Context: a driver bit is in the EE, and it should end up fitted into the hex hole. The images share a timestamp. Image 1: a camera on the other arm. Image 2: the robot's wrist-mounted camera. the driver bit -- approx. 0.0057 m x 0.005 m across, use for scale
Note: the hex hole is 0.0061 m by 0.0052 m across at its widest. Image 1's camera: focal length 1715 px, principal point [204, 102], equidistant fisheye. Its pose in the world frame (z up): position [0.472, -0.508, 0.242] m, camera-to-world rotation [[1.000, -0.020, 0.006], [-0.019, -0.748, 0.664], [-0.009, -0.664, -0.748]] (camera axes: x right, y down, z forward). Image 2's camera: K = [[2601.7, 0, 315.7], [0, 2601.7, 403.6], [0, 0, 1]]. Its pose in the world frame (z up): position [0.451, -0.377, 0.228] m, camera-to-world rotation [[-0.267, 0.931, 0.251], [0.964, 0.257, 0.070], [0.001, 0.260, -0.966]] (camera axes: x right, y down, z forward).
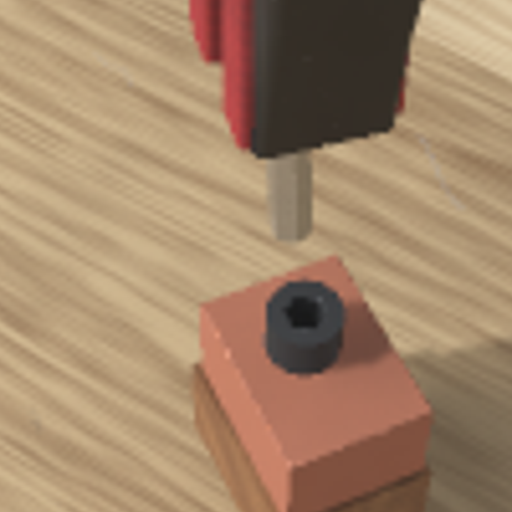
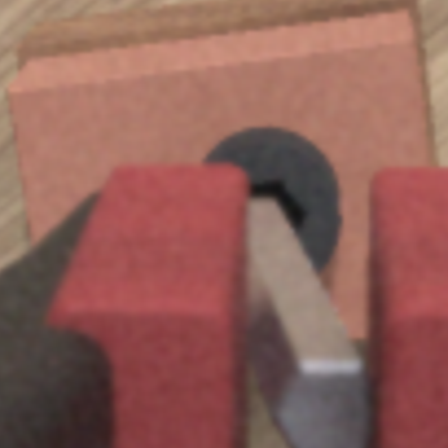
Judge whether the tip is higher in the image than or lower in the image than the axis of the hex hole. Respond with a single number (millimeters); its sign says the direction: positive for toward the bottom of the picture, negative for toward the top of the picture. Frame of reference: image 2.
-2.9
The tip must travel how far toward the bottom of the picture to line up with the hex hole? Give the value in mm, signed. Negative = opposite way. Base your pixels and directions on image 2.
2.9
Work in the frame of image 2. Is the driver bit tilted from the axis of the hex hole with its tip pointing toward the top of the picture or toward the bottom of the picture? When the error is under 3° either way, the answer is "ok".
ok
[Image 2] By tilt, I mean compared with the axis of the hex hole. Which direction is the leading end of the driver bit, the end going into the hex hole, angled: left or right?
left
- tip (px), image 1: [291, 230]
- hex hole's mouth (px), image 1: [305, 312]
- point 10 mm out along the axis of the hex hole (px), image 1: [308, 270]
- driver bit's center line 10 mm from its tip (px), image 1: [289, 177]
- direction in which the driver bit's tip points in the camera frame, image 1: [0.06, 0.73, 0.68]
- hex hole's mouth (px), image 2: [264, 220]
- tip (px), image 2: [251, 237]
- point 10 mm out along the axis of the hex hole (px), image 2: [261, 248]
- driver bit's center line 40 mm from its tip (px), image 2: [313, 377]
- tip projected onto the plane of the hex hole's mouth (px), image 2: [258, 180]
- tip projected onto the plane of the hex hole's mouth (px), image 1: [286, 319]
